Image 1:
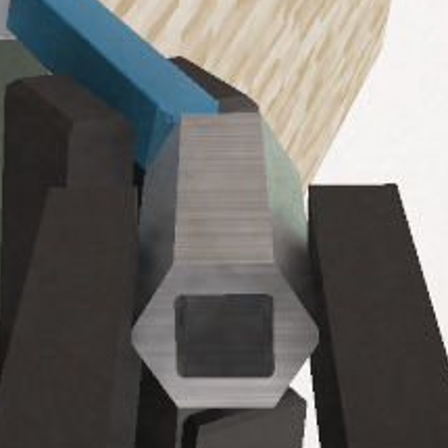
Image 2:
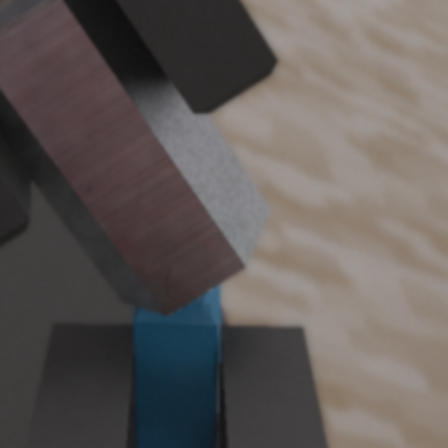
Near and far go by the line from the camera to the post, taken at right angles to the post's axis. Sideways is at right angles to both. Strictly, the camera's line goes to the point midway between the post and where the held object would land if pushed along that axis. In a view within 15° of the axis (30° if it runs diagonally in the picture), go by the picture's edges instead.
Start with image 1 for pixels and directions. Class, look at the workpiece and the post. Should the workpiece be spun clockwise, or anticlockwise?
clockwise

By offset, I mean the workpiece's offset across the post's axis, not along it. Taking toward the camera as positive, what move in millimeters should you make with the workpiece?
3 mm

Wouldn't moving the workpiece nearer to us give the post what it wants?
Yes

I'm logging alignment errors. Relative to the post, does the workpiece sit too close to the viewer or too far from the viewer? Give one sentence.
It sits too far from the viewer.

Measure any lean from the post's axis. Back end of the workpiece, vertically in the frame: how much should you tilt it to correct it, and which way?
20°, up

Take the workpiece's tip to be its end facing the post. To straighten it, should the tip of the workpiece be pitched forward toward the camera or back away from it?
The tip should be pitched forward toward the camera.
